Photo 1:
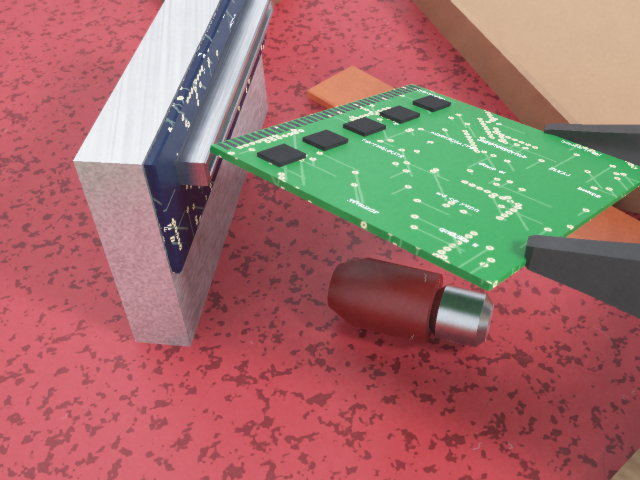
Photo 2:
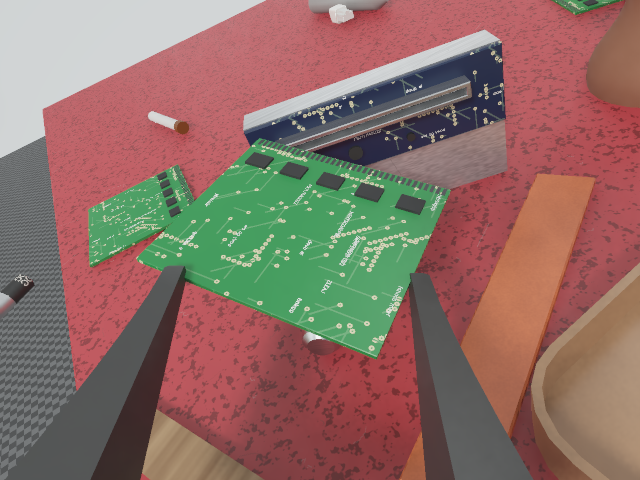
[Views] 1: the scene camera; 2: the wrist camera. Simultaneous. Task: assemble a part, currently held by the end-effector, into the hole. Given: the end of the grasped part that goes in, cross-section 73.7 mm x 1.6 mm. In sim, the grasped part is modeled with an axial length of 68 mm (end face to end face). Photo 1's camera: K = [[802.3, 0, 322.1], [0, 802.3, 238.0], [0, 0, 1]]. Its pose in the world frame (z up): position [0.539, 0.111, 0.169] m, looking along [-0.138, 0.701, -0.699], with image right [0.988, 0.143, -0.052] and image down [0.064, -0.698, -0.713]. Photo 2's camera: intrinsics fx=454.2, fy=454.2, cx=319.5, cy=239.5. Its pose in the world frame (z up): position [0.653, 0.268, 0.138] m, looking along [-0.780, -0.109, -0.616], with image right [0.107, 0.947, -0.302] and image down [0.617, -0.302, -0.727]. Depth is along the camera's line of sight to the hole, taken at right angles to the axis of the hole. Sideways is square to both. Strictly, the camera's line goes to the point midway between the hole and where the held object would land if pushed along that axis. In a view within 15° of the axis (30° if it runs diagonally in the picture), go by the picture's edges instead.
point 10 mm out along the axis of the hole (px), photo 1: (282, 77)
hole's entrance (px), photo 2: (372, 123)
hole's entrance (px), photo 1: (244, 76)
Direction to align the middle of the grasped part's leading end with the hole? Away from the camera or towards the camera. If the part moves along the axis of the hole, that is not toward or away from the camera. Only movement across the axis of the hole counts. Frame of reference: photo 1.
away
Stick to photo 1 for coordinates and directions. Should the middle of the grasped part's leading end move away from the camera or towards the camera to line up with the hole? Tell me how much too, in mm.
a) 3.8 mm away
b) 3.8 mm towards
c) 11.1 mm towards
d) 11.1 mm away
d
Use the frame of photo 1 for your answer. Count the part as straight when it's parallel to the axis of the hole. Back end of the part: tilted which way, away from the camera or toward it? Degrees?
Toward the camera, 29.2°
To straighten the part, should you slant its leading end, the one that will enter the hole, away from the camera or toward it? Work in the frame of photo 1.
toward
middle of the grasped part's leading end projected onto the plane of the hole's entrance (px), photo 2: (339, 136)
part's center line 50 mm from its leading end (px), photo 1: (503, 188)
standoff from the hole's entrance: 22.5 mm
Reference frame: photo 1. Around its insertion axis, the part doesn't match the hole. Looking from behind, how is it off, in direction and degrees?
Clockwise by 18.3°
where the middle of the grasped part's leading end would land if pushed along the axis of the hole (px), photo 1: (233, 109)
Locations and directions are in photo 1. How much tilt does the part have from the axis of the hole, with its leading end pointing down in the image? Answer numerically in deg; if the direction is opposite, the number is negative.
-15.5
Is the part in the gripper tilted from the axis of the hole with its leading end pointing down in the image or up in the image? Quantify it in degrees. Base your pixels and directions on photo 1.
up, 15.5°
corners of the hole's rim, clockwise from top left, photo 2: (281, 151), (466, 87), (466, 95), (284, 157)
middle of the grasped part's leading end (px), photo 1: (323, 113)
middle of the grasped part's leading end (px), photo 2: (348, 163)
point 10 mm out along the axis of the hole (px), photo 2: (378, 134)
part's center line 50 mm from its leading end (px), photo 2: (279, 257)
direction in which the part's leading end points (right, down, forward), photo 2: [0.44, -0.65, 0.63]
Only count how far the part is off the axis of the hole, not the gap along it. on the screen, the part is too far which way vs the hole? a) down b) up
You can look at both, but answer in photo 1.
a
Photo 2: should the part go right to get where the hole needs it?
yes
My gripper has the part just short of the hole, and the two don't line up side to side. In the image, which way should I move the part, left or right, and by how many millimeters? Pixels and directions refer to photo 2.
Right, 13.8 mm
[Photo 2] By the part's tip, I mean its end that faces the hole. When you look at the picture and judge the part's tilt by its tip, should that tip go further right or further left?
The tip should go further left.
